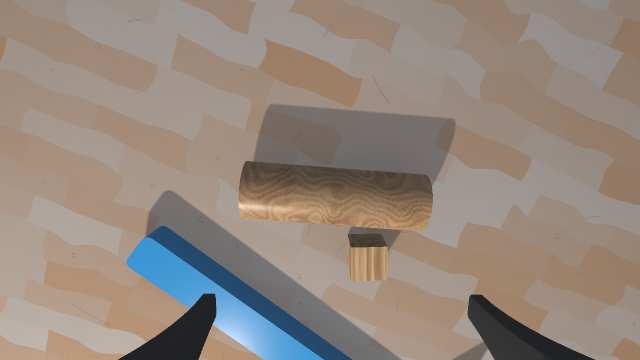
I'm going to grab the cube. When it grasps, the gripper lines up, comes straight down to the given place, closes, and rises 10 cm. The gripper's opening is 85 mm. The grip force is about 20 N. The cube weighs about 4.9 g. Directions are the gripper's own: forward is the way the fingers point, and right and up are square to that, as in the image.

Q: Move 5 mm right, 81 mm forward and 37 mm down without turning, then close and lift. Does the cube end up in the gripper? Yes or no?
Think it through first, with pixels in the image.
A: Open fingertips: (267, 283) and (409, 283)
Their height above the table: 8 mm
Way in: clear.
Between the pads: nothing. They close 3 mm to the side of it.
Answer: No

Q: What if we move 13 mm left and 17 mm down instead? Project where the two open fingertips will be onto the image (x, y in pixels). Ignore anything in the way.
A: (180, 349) and (425, 349)
